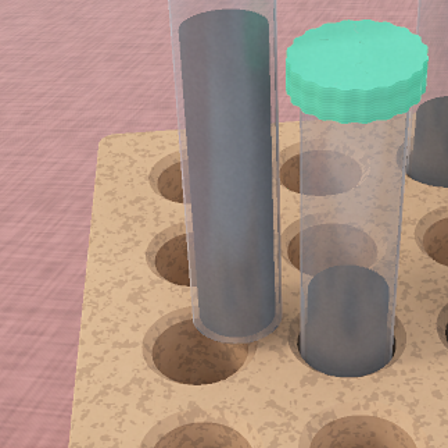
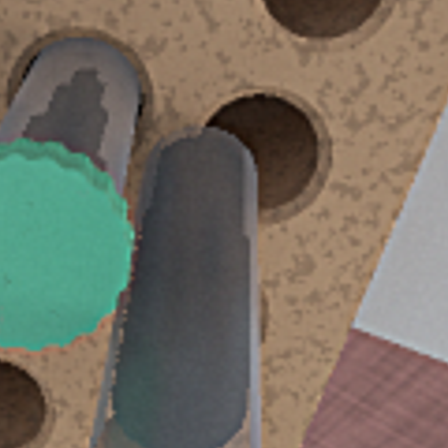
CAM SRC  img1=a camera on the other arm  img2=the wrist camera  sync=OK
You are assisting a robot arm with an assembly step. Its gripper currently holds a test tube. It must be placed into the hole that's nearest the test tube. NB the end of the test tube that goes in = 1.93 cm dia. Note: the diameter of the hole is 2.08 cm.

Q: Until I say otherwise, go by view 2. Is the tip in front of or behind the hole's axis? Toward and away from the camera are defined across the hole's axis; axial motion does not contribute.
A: Behind

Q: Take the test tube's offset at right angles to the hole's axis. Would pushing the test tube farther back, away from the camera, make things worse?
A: Yes

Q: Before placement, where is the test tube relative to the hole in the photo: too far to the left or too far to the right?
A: It's too far to the left.

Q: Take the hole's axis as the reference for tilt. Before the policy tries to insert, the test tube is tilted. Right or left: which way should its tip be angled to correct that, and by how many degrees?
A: Left, 2 degrees

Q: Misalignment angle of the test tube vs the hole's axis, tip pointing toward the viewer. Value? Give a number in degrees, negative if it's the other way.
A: 5
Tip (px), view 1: x=237, y=319
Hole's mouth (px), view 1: x=199, y=343
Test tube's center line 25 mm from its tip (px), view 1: x=232, y=220
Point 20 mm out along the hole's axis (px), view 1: x=193, y=272
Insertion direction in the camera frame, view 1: [0.10, 0.73, 0.67]
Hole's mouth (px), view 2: x=258, y=157
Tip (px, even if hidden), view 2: x=199, y=177
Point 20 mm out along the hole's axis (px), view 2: x=264, y=198
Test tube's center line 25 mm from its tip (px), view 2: x=193, y=245
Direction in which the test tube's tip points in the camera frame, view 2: [0.07, -0.50, 0.86]
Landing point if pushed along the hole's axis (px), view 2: x=199, y=175
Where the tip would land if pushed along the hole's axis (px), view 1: x=237, y=322

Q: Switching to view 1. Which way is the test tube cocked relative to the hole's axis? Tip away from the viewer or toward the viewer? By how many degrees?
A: 6° toward

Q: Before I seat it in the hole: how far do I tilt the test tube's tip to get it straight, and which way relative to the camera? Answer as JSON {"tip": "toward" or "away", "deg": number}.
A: {"tip": "away", "deg": 6}
